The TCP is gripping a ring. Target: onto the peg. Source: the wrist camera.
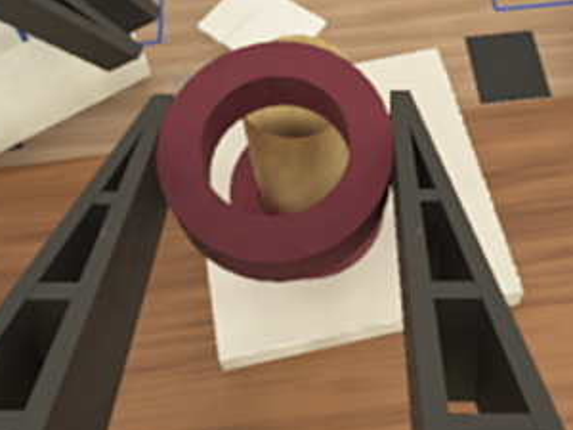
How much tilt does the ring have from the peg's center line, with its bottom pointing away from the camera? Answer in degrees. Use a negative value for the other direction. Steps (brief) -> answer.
If it were straight, the ring would be seen about 25° from end-on
It's seen about 23° from end-on
Its upper end leans 25 - 23 = 2° toward the camera, so its bottom points away from the camera
=> 2

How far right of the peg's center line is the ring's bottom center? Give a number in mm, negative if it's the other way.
-4.8

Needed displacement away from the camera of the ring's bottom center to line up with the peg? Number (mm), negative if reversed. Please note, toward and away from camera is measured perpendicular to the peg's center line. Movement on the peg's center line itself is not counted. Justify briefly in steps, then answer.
Bottom at [280, 169], peg at [295, 84]
Gap along the axis ≈ 7.9 mm
Pushed straight on, it lands at [284, 188]
Its miss has a component of 101.5 px toward the camera
Scale that way ≈ 4.79 px/mm
Offset = 101.5 / 4.79 = 21.2 mm
=> 21.2
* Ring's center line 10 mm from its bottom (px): [275, 145]
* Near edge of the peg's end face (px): [303, 137]
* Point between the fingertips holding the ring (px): [282, 126]
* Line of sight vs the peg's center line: 31°
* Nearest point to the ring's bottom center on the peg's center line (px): [292, 62]
